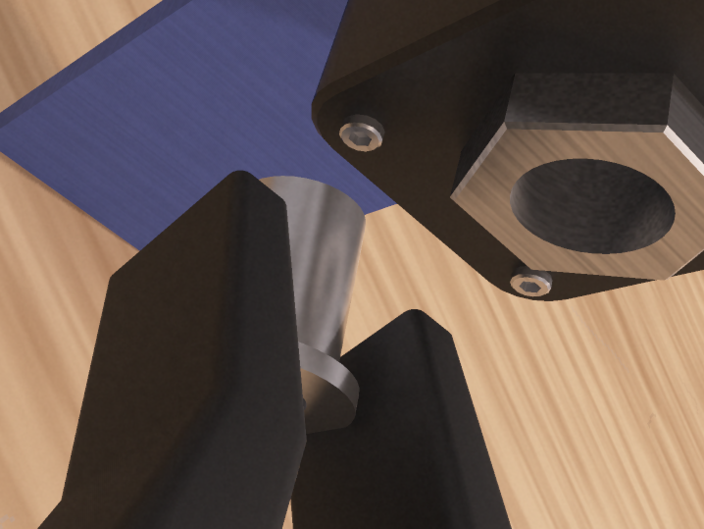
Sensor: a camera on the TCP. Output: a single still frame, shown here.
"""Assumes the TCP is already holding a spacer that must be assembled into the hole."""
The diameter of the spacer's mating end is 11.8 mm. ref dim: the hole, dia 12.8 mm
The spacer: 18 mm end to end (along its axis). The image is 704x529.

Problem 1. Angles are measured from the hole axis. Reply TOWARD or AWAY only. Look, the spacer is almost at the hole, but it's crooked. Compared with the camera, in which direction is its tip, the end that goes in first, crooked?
TOWARD

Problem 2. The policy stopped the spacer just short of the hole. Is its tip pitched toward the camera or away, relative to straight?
Its tip is pitched toward the camera.

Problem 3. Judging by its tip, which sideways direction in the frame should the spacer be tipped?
Right

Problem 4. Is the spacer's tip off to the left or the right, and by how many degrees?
The left, 5°

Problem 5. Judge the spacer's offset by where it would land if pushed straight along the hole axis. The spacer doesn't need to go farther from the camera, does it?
No, it doesn't.

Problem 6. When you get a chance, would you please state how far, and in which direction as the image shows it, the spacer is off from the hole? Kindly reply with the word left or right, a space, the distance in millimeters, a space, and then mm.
left 23.5 mm

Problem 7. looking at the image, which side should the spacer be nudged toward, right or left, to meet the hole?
right

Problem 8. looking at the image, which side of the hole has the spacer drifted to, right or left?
left
